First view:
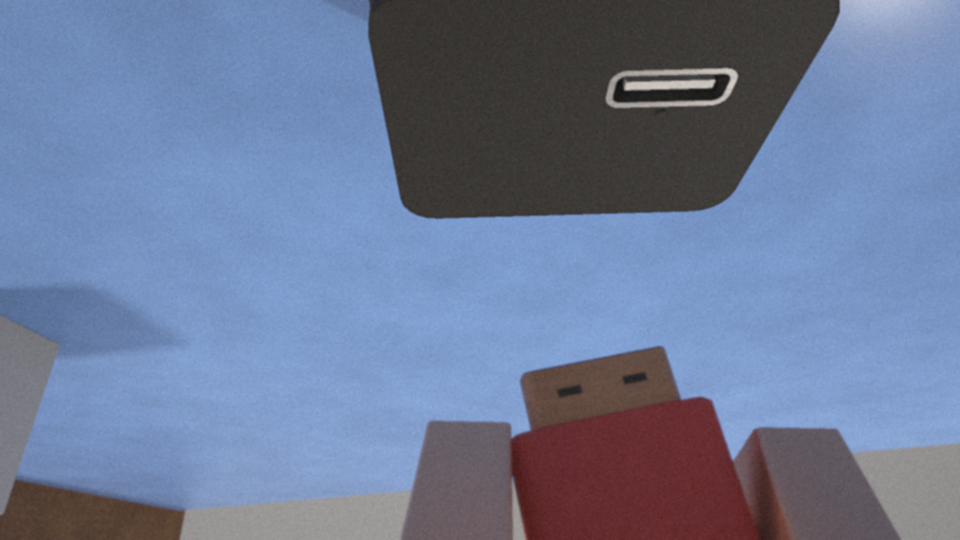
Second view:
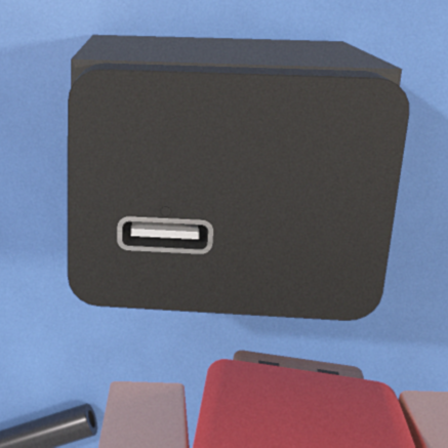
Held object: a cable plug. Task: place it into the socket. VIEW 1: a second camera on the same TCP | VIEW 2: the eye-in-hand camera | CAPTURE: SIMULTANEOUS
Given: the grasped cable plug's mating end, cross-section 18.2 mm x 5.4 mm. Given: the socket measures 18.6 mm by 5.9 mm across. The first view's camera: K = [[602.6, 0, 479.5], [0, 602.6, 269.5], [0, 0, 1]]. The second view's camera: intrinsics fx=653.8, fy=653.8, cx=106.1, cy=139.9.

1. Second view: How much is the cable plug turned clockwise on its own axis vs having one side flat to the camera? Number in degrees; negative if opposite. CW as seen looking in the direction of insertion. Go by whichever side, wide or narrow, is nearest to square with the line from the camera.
9
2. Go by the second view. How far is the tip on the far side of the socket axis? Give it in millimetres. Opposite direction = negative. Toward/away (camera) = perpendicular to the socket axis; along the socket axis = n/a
4.0
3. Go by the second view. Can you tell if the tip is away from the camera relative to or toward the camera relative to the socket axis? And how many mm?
away, 4.0 mm
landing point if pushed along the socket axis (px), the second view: [253, 240]
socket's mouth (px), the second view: [164, 235]
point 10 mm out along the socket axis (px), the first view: [682, 134]
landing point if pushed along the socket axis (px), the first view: [555, 90]
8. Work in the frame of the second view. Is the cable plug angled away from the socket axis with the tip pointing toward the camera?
no
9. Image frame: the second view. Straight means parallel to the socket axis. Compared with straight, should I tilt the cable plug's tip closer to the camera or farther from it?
Closer to the camera.
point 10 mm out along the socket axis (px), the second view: [164, 255]
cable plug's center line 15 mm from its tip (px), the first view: [624, 488]
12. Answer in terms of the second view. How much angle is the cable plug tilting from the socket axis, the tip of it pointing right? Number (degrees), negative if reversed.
8
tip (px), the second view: [295, 374]
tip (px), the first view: [590, 363]
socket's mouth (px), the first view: [670, 88]
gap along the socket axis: 47.0 mm
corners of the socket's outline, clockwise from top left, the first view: [617, 76], [733, 73], [720, 100], [610, 103]
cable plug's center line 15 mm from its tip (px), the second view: [300, 432]
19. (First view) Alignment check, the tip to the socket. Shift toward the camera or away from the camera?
away
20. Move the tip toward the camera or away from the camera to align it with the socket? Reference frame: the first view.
away
